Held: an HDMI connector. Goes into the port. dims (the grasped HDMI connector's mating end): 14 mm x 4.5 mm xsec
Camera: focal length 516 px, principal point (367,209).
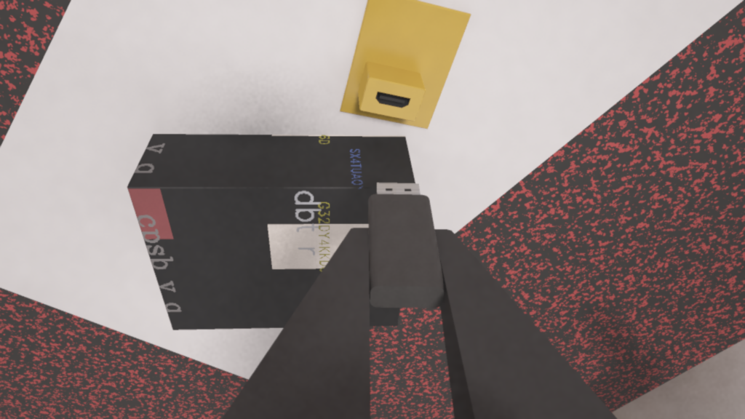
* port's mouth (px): (392,100)
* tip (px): (397,188)
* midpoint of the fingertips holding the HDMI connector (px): (400,233)
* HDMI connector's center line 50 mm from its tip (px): (406,295)
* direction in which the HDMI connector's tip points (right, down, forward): [0.00, -0.59, 0.81]
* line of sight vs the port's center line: 28.7 deg
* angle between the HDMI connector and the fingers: 0.0 deg

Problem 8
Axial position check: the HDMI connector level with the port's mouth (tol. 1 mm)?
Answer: no
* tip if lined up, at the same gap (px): (409,188)
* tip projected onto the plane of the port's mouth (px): (382,99)

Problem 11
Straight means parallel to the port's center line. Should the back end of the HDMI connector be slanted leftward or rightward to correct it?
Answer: It should be slanted rightward.

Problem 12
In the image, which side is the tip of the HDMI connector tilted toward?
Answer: Right

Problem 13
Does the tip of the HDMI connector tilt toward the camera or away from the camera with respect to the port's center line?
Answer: away

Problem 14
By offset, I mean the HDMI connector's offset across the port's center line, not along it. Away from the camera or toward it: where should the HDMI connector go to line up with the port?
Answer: Away from it

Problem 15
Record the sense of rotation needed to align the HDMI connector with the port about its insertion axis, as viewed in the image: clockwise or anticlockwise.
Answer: clockwise
